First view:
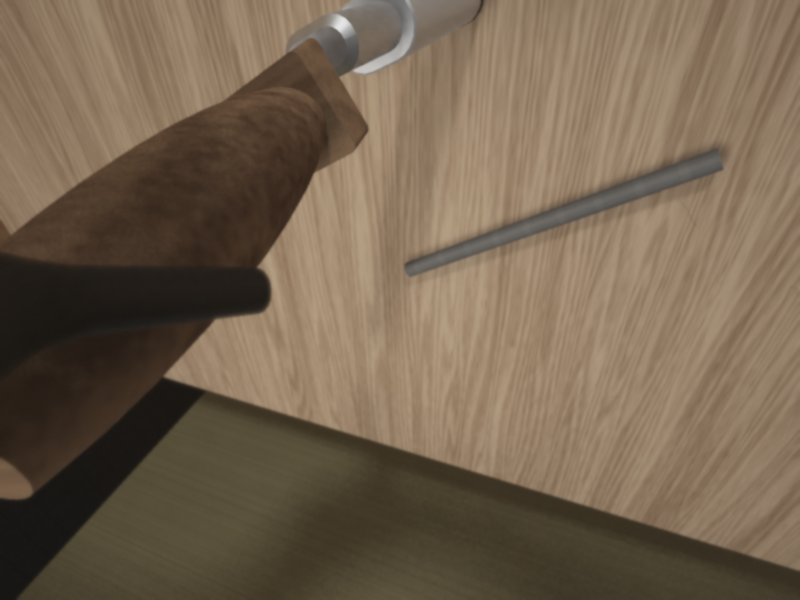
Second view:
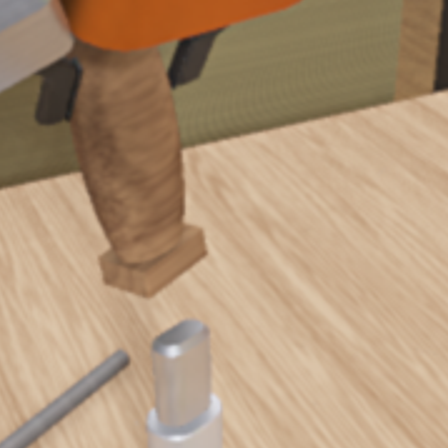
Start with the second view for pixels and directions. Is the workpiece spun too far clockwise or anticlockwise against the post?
anticlockwise
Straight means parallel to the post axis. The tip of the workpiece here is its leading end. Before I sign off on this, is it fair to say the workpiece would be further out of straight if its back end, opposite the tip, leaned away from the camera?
Yes
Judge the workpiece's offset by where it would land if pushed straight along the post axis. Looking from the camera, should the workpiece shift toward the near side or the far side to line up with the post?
Near side
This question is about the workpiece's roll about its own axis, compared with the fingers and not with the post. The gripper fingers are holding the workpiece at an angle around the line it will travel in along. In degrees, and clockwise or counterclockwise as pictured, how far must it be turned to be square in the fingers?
16.9 degrees, clockwise
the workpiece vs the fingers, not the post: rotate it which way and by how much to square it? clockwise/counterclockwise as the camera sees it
clockwise, 16.9°
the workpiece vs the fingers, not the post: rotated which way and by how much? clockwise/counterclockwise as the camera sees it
counterclockwise, 16.9°
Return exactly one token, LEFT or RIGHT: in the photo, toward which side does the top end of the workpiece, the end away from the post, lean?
LEFT
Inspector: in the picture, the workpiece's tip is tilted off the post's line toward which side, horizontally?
Right
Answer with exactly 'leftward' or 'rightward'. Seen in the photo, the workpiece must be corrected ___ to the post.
rightward
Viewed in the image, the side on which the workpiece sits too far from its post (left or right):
Left
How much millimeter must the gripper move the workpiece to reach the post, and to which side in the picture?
6.0 mm to the right
